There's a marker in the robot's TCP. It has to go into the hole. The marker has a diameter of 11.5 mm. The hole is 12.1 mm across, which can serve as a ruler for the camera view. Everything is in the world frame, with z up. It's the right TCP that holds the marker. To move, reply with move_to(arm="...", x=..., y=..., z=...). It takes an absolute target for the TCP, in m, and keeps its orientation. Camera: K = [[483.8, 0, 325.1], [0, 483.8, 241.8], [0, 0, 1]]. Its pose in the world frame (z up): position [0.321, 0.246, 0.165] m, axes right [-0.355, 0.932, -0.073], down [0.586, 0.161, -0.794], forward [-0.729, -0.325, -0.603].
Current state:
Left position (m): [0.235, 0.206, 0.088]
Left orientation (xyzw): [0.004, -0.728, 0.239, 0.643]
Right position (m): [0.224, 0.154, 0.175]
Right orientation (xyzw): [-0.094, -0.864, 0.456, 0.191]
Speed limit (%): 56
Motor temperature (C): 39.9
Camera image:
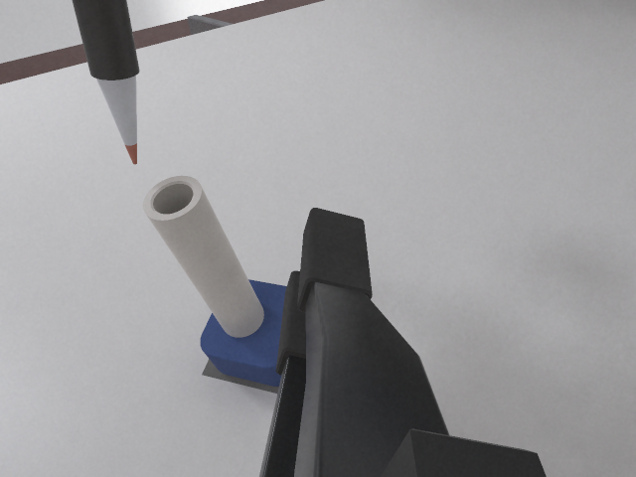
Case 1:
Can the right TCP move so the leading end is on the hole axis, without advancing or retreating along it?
move_to(arm="right", x=0.226, y=0.163, z=0.174)

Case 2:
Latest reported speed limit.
56%
